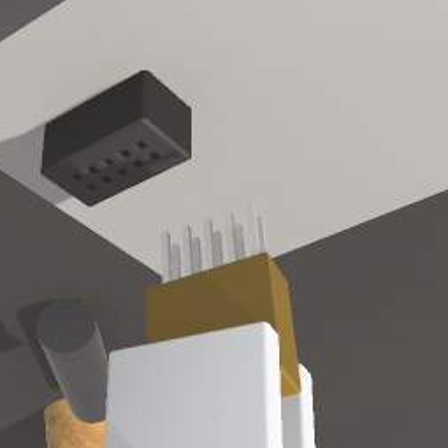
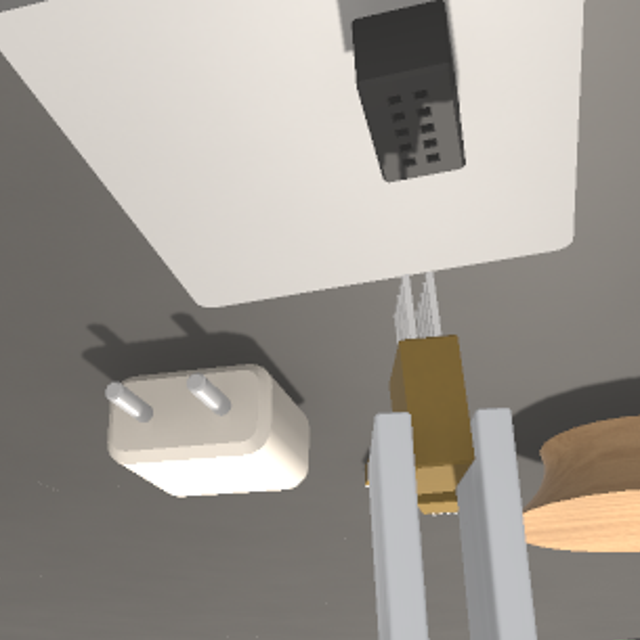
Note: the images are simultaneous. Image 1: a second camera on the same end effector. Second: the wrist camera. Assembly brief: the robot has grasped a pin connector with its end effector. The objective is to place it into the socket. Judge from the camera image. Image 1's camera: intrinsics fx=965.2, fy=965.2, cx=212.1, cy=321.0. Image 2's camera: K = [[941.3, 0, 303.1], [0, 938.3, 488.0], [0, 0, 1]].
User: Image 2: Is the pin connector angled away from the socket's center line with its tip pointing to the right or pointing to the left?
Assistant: left
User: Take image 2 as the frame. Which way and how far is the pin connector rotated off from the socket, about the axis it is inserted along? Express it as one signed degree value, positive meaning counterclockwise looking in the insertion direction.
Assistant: -13°
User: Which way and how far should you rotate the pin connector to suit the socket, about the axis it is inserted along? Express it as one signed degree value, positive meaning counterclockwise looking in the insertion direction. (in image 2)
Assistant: +13°
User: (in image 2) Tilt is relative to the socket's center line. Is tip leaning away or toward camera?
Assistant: toward
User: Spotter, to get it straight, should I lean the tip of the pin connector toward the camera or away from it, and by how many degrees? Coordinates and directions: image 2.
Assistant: Away from the camera, 5°
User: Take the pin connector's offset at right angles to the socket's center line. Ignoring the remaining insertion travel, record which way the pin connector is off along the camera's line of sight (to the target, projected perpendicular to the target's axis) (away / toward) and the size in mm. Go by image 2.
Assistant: Away, 12.3 mm
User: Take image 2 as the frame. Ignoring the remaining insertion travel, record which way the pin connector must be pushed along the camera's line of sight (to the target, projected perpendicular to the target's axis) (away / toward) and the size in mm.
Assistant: Toward, 12.3 mm
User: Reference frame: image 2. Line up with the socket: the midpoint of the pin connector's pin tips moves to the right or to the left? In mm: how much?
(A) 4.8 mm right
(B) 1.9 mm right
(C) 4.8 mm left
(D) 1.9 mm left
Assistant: B
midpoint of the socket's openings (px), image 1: [115, 167]
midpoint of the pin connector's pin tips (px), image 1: [212, 226]
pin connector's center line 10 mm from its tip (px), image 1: [218, 301]
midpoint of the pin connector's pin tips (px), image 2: [412, 294]
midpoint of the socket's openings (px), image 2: [415, 130]
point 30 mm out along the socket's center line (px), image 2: [442, 402]
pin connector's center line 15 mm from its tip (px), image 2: [429, 423]
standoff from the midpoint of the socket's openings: 12.0 mm
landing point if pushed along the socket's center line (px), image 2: [403, 201]
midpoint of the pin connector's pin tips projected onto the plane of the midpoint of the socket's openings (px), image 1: [210, 140]
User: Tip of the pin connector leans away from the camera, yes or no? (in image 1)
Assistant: Yes
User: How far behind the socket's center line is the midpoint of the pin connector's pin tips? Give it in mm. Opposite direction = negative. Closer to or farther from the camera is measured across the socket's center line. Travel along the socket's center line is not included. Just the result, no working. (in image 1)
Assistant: -5.5
